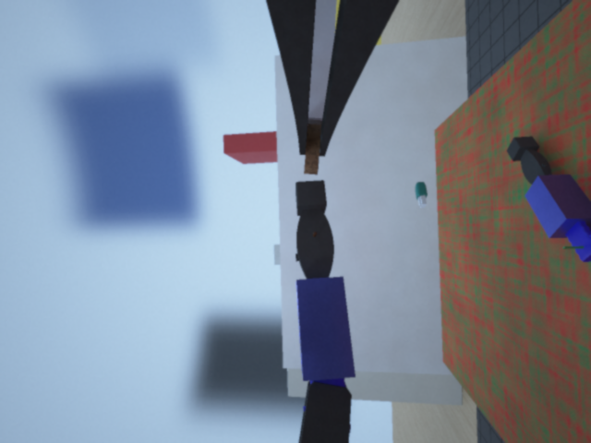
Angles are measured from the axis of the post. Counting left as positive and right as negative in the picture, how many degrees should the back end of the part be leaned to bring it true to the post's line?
9°
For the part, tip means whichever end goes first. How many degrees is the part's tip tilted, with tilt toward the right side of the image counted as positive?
-9°
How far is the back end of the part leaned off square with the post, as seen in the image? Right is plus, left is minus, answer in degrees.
9°
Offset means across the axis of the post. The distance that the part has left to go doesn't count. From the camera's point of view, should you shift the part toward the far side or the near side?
The near side
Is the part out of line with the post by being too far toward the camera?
No
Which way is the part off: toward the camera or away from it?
Away from the camera, 2.0 mm.
